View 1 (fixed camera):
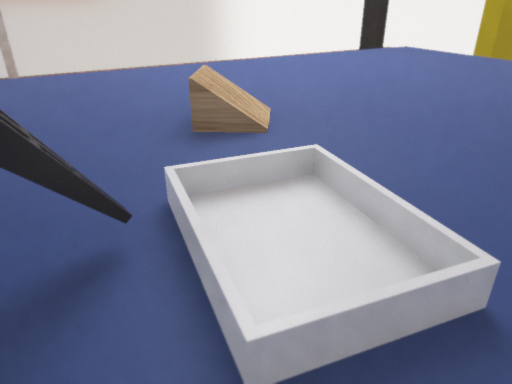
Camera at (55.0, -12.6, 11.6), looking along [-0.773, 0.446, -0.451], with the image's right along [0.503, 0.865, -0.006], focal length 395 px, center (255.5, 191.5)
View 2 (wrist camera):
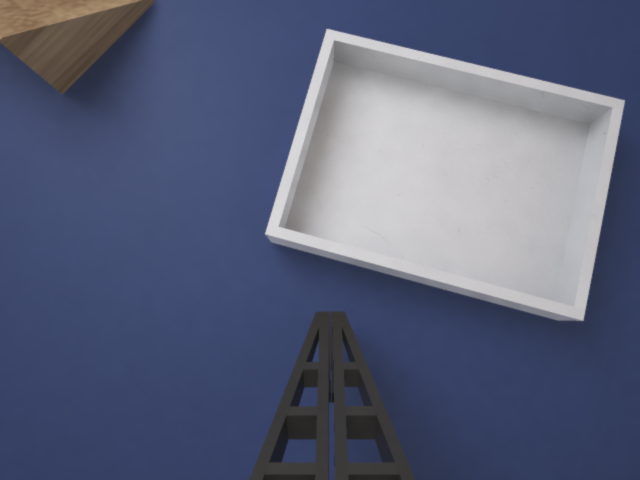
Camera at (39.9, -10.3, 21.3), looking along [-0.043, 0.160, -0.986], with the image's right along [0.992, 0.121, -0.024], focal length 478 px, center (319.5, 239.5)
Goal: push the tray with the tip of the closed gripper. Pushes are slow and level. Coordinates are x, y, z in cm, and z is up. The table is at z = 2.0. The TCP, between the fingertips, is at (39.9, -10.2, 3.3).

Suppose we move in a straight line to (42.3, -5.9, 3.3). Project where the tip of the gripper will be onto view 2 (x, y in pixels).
(406, 212)

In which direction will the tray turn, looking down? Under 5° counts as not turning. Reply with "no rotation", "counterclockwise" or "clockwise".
no rotation

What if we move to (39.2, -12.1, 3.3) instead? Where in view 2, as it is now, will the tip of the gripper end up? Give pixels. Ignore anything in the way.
(304, 367)
